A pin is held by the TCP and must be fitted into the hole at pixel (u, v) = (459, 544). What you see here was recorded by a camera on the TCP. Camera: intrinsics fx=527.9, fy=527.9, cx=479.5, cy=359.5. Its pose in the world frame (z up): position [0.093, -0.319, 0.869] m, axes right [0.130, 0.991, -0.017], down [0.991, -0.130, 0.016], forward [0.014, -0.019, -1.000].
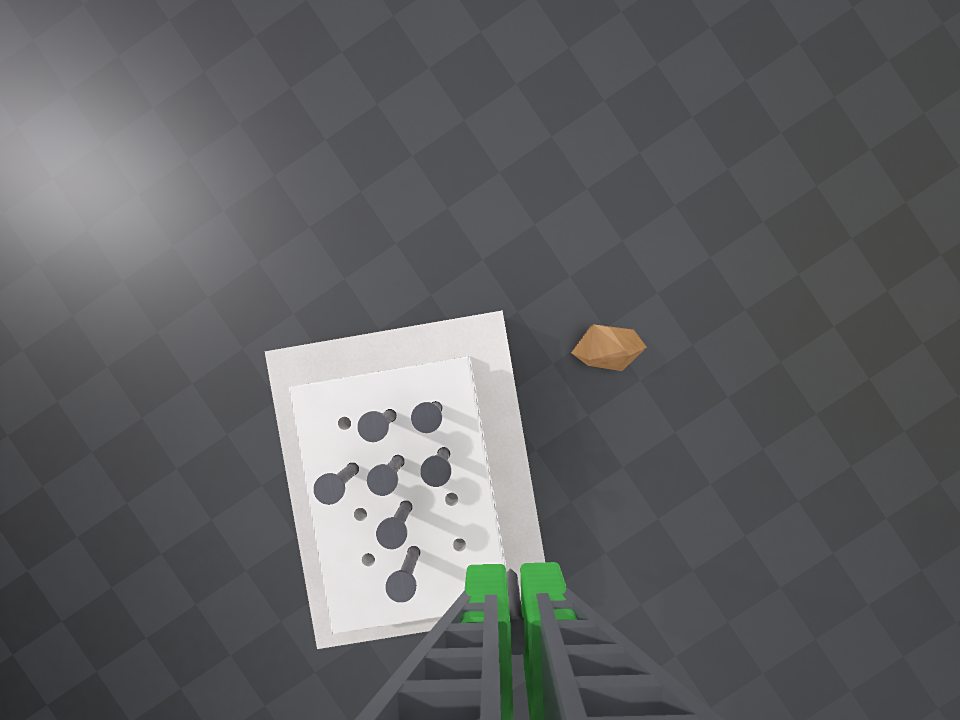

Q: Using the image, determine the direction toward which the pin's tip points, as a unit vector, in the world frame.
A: [0.00, 0.00, -1.00]
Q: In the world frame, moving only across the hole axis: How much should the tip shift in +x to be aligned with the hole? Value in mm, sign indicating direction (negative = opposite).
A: -4.5
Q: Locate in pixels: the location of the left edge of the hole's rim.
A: [452, 544]
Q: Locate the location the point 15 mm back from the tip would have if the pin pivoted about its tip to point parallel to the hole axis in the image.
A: [513, 599]
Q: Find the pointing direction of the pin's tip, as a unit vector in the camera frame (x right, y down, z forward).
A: [0.02, -0.02, 1.00]
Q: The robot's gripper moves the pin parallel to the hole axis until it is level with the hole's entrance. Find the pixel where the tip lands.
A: [509, 557]
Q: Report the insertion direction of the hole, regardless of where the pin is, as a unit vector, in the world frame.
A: [0.00, 0.00, -1.00]
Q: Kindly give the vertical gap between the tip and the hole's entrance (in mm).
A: 7.2
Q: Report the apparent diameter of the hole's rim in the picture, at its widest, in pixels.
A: 13
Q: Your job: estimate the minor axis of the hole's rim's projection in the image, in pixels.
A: 13
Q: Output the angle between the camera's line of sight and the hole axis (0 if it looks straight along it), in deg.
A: 20
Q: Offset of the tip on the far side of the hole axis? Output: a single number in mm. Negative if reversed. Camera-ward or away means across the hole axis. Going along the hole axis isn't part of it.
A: 2.6
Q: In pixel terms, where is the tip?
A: [510, 569]
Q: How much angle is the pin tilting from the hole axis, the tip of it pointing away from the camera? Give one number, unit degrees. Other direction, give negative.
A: 0
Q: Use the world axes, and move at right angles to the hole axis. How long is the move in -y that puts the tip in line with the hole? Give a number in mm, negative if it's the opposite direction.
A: 11.7
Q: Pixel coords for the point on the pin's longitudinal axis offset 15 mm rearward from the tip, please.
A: [513, 599]
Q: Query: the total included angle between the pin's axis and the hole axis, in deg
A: 0
